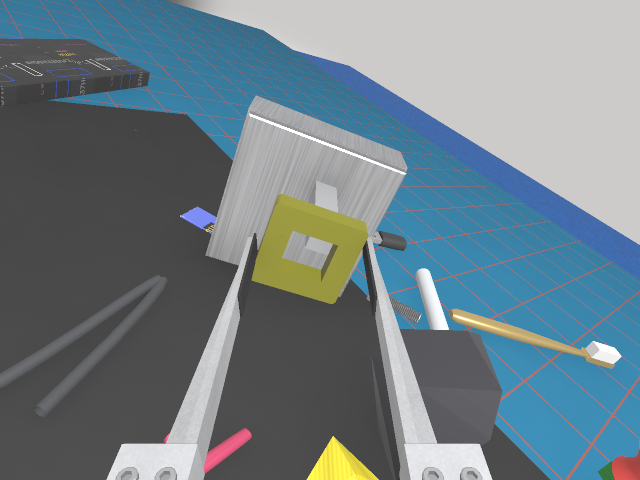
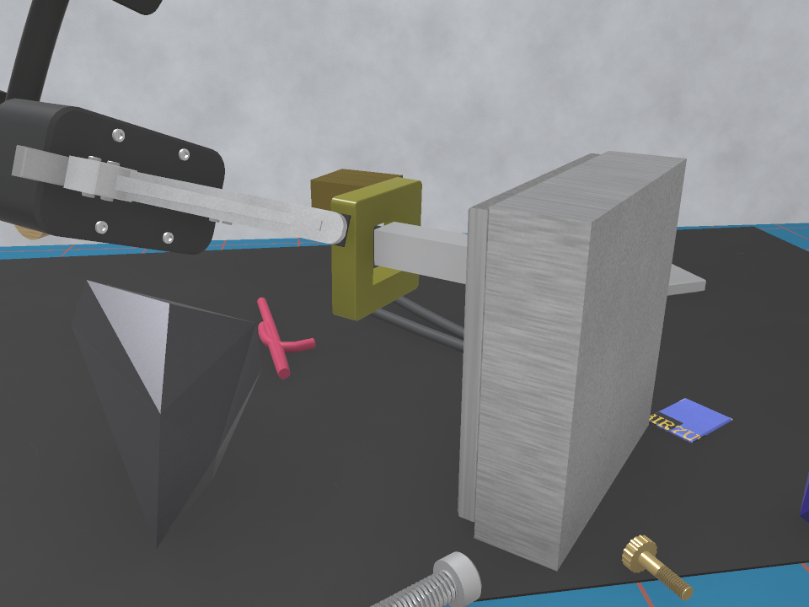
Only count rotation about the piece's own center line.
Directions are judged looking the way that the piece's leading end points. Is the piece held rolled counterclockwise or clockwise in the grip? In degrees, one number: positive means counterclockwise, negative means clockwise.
-21

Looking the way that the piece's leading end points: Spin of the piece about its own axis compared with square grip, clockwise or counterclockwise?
clockwise

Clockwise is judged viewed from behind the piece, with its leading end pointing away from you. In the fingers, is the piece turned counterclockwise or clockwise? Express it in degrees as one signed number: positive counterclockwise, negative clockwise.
-21

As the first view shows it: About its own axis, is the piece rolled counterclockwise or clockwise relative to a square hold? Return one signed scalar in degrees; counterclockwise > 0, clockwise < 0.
-21
